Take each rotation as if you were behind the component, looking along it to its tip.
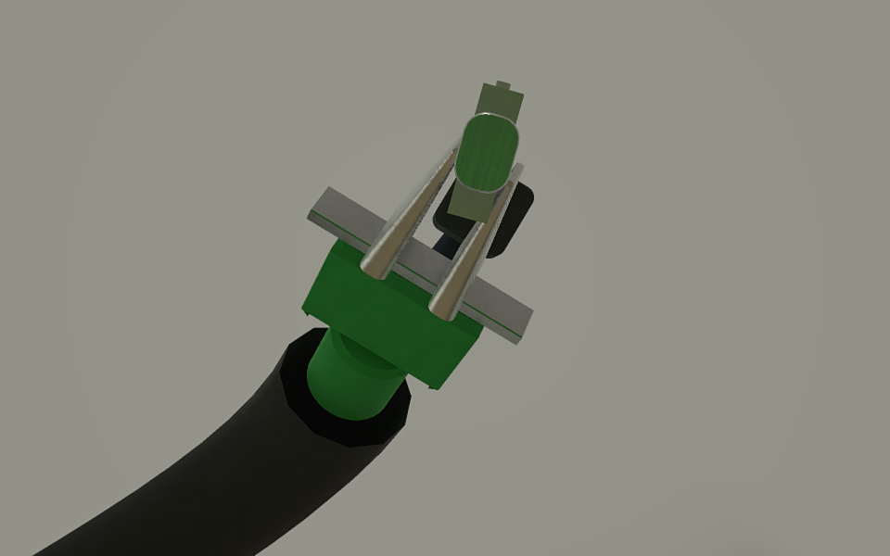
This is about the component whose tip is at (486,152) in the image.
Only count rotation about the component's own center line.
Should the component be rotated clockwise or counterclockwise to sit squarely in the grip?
counterclockwise

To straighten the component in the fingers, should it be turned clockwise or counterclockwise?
counterclockwise
